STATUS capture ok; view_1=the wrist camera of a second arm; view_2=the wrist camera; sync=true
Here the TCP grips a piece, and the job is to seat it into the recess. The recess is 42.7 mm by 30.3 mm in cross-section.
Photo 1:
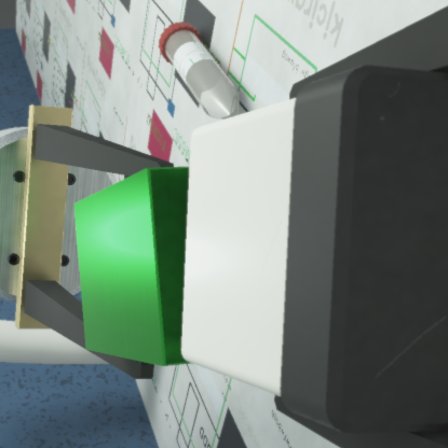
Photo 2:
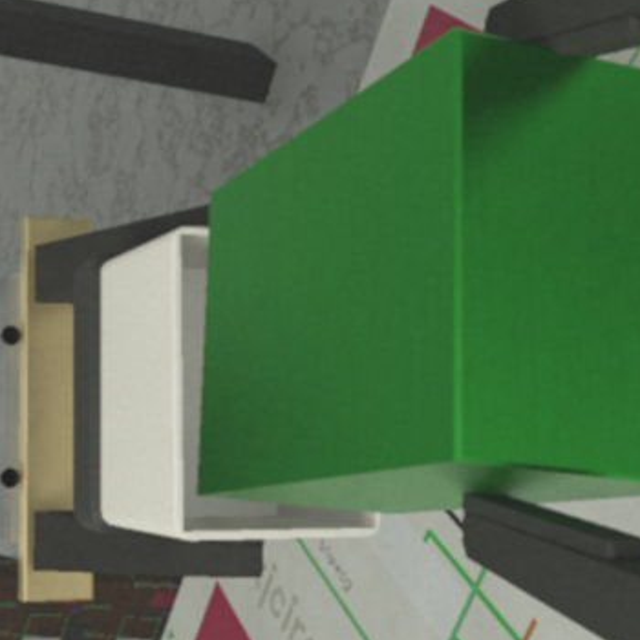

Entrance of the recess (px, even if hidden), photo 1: (262, 247)
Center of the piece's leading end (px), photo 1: (220, 262)
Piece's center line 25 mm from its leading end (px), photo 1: (174, 267)
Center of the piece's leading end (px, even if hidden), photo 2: (299, 353)
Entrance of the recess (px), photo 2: (278, 382)
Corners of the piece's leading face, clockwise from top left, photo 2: (212, 197), (391, 226), (387, 510), (198, 492)
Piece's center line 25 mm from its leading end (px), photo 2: (396, 321)
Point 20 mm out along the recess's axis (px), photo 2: (342, 375)
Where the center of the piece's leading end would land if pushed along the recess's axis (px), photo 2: (262, 359)
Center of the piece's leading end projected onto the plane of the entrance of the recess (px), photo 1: (250, 264)
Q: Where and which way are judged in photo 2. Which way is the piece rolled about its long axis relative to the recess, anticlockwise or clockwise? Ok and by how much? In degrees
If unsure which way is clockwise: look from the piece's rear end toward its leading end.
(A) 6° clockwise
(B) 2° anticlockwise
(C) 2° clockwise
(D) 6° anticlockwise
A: A
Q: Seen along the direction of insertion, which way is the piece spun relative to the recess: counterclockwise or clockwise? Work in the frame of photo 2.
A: It's spun clockwise.
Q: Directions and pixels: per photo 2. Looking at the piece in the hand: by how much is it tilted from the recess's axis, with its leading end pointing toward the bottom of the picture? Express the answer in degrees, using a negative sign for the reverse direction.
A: 5
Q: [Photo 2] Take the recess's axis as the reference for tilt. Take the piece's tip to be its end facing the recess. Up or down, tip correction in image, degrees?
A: Up 5°
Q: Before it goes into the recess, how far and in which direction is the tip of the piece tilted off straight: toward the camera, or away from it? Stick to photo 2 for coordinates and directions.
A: 3° toward the camera
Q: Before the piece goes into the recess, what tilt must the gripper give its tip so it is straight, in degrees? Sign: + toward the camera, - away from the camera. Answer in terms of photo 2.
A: -3°
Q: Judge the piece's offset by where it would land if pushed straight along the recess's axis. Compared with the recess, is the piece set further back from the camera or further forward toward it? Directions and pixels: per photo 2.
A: Further forward
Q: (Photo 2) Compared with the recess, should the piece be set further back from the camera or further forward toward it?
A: Further back
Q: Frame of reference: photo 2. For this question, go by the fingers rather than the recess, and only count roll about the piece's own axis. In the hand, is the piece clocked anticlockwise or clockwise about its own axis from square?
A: Clockwise
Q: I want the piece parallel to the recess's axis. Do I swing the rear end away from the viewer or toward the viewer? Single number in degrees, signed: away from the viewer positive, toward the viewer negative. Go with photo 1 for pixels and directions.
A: -2
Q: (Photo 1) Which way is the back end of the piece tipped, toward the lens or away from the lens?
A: Away from the lens
